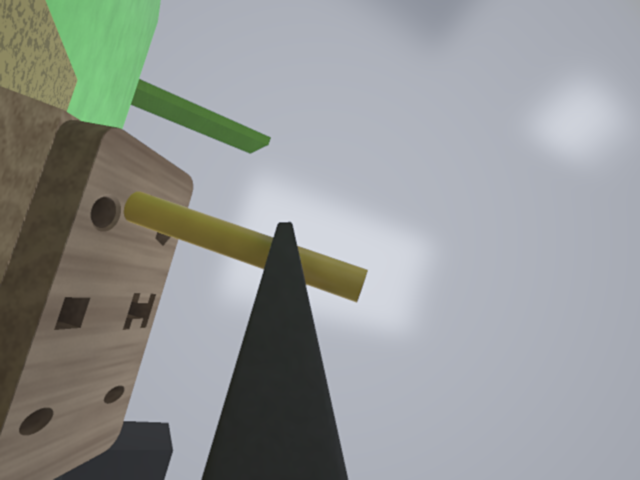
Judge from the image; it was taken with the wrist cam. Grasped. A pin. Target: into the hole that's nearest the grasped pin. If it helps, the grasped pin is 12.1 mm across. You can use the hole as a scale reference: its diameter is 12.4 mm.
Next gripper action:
Tilt the pin's back end 6° toward the top of the picture and 4° toward the viewer, pivoting on its leading end. Move the pin 4.7 mm toward the bottom of the picture and 1.2 mm away from the viewer. Then guide it straight in.
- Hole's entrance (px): [106, 212]
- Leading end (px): [135, 206]
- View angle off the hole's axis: 48°
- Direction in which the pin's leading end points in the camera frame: [-0.94, -0.32, 0.13]
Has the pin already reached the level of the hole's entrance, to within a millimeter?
No
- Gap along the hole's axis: 12.5 mm
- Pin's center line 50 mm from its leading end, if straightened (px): [258, 234]
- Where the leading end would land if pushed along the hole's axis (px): [107, 200]
